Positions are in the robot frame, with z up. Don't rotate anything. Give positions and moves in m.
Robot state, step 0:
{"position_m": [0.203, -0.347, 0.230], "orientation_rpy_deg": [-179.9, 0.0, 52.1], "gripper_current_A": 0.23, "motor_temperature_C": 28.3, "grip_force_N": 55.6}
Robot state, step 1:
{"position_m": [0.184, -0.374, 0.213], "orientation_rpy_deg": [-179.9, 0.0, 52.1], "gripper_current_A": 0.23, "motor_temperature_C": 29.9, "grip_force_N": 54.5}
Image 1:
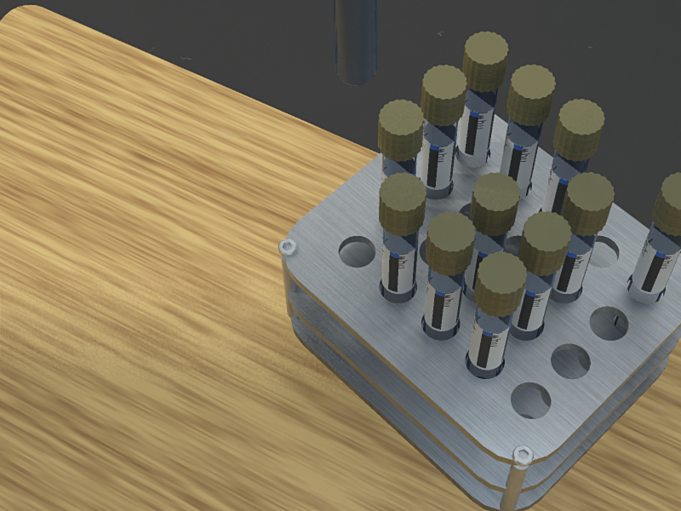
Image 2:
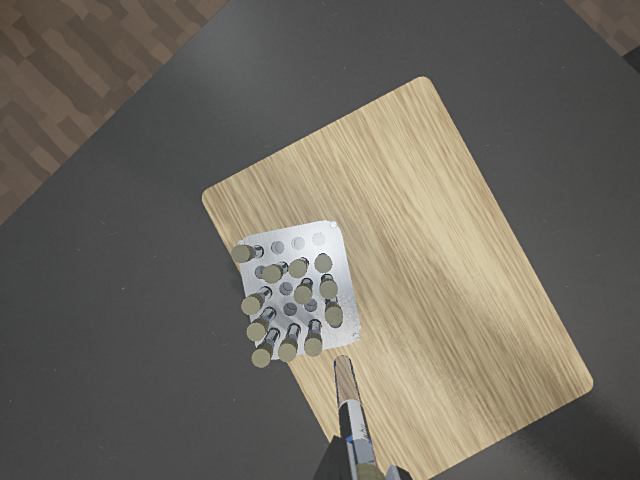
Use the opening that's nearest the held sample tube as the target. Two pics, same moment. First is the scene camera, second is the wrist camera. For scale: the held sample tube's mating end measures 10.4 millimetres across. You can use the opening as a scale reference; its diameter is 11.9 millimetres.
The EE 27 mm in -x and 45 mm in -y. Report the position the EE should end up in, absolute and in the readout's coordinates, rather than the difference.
[0.157, -0.419, 0.213]
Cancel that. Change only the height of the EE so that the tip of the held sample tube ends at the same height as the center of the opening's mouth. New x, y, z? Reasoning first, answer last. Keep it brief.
Now at [0.184, -0.374, 0.213]
Move by [0.000, 0.000, -0.088]
x: 0.184 + 0.000 = 0.184
y: -0.374 + 0.000 = -0.374
z: 0.213 - 0.088 = 0.125
Final answer: [0.184, -0.374, 0.125]
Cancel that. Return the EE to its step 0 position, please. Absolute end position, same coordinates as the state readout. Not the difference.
[0.203, -0.347, 0.230]
